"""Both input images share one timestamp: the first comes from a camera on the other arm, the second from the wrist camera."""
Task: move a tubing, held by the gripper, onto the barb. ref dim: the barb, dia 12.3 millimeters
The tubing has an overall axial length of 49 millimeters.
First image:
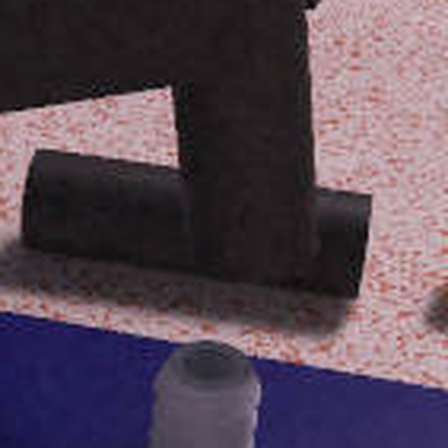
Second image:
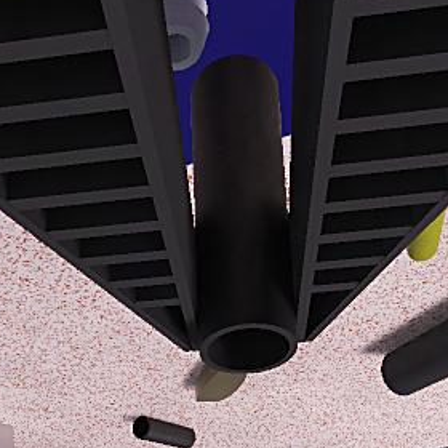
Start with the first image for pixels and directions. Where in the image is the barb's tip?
(210, 365)

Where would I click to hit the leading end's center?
(252, 251)

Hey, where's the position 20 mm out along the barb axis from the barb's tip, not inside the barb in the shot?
(228, 211)

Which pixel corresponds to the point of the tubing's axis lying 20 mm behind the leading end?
(241, 89)

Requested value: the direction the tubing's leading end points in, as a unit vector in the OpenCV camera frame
[0.17, 0.88, 0.45]

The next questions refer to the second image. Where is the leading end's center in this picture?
(234, 94)

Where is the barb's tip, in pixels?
(175, 48)

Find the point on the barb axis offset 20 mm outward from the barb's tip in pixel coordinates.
(183, 156)

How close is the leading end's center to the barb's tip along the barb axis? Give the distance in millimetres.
10.0 mm

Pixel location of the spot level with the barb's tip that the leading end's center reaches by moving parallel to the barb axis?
(229, 41)

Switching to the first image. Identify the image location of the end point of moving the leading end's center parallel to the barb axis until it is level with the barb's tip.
(243, 323)

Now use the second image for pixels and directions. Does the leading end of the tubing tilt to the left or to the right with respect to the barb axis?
right

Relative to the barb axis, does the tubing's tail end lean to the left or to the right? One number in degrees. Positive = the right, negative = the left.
-2

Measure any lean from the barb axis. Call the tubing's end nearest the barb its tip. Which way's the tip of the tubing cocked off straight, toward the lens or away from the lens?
Away

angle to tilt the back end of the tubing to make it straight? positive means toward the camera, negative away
-9°
